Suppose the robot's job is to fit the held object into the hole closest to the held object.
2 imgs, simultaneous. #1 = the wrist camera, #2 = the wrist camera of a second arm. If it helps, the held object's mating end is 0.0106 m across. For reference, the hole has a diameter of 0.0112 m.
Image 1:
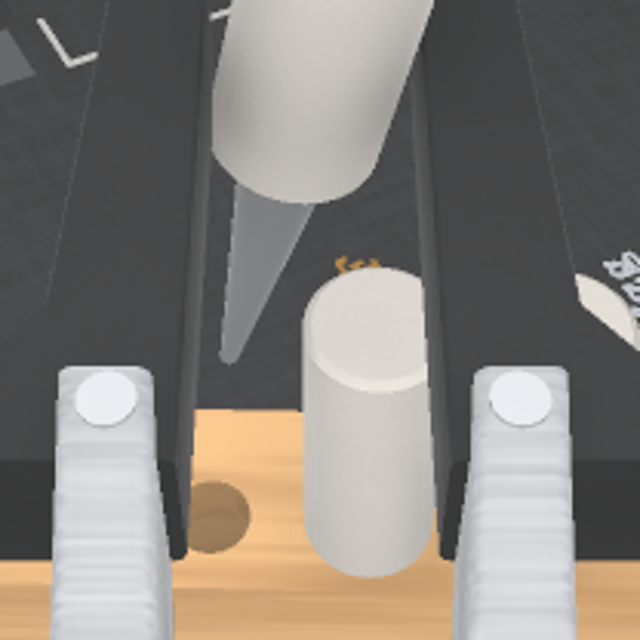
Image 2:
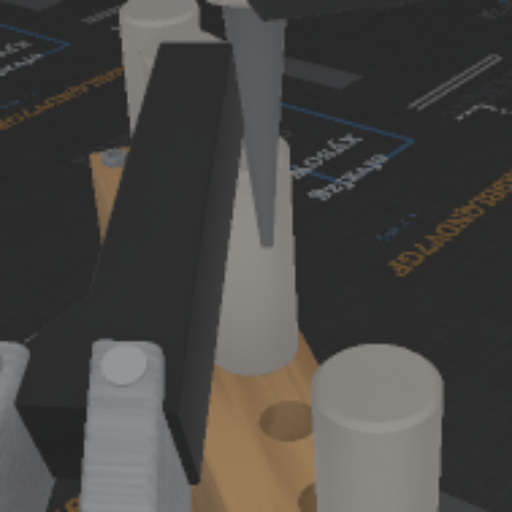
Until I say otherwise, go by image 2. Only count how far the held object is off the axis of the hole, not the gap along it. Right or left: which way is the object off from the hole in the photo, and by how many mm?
Left, 1.9 mm
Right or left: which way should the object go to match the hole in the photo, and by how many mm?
Right, 1.9 mm
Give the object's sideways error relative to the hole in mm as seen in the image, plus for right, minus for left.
-1.9 mm
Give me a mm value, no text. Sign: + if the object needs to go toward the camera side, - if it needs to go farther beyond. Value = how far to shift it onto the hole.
3.5
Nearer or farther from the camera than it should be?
farther
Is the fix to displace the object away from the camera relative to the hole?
No
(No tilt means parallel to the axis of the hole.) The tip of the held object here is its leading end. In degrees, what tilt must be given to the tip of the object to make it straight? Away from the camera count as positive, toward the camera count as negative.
+11°
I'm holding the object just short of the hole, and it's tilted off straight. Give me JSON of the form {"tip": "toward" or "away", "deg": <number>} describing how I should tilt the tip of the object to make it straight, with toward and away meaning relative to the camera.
{"tip": "away", "deg": 11}
